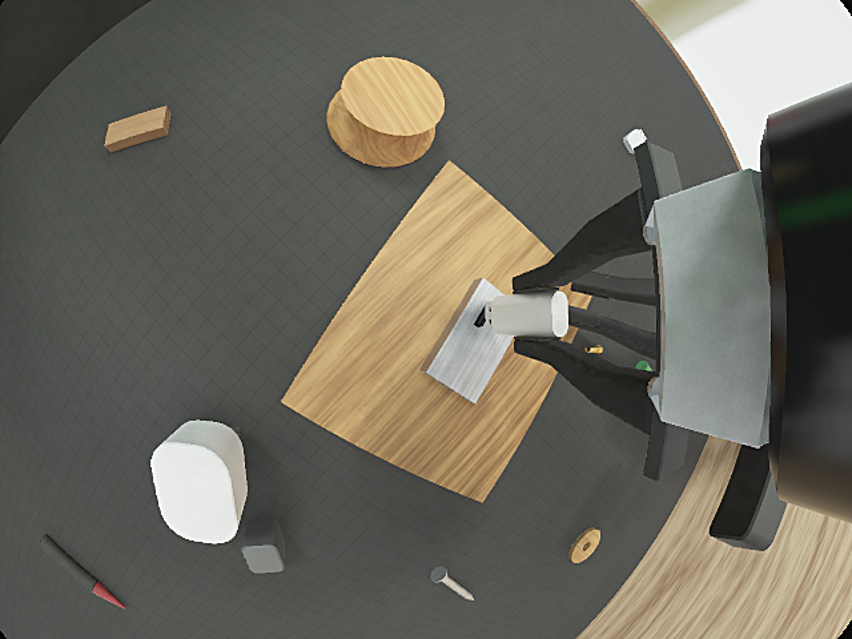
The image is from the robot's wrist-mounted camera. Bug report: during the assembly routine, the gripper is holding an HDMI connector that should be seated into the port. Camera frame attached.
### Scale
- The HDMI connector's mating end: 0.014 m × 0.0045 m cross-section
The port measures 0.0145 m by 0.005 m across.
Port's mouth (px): (483, 315)
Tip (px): (488, 315)
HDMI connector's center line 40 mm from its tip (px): (545, 314)
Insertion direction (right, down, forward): [-0.34, 0.01, 0.94]
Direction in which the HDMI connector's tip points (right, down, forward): [-0.42, 0.01, 0.91]
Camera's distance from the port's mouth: 17.2 cm
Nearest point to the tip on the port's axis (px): (488, 315)
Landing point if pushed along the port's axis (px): (483, 315)
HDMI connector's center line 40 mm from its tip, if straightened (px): (539, 313)

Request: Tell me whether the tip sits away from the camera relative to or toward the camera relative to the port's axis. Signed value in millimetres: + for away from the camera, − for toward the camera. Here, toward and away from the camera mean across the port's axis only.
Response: 0

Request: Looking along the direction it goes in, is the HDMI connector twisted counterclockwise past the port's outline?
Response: Yes.

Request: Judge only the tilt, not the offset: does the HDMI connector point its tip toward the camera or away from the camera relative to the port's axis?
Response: Toward

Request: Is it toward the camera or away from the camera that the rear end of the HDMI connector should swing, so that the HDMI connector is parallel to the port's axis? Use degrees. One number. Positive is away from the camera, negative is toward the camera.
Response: -5
